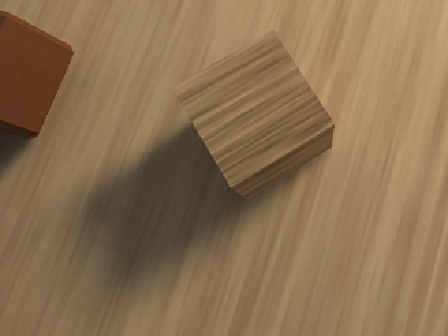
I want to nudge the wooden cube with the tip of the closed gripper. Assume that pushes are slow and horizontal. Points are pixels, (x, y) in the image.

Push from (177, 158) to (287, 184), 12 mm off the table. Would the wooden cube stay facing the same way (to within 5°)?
No
